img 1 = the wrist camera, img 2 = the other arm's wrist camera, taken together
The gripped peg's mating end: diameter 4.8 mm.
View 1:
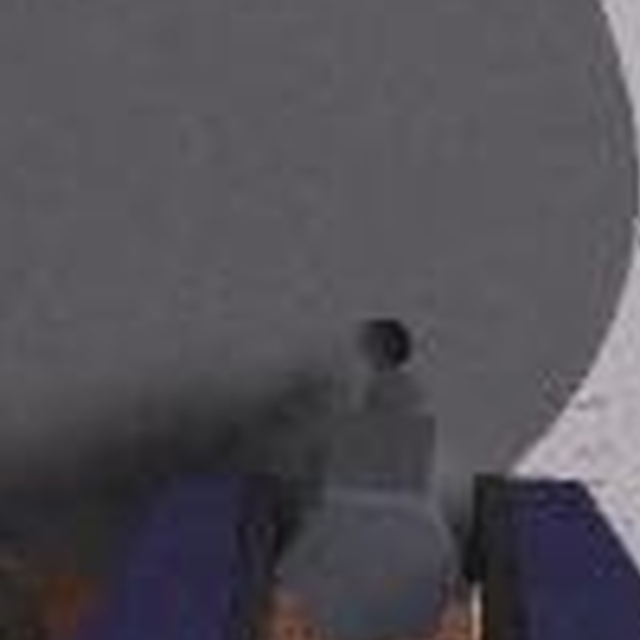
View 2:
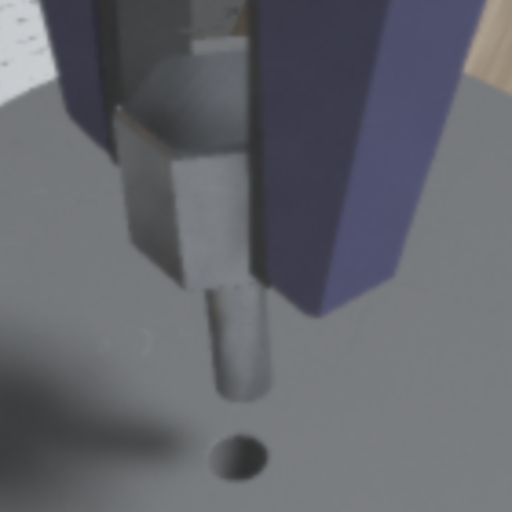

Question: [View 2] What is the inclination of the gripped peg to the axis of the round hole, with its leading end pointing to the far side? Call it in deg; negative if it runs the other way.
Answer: -4
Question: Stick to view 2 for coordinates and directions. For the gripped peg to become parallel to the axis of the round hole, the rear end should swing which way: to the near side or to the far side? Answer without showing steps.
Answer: Near side
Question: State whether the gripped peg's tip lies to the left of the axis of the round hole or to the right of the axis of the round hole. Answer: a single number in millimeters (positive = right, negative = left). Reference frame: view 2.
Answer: +1.1
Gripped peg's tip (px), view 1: (394, 393)
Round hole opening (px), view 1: (382, 345)
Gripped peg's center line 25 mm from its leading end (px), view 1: (374, 551)
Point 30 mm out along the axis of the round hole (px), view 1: (382, 530)
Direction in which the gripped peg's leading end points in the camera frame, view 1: [0.06, -0.31, 0.95]
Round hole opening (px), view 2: (237, 457)
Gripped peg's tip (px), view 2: (244, 382)
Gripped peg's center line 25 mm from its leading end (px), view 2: (221, 136)
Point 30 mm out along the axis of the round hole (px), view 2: (215, 198)
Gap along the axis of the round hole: 10.0 mm
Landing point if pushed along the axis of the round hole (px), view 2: (250, 460)
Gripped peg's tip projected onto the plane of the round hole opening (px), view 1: (393, 339)
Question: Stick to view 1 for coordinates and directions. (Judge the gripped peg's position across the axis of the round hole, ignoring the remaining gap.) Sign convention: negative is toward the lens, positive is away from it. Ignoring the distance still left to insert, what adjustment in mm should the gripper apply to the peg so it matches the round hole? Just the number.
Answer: 0.6
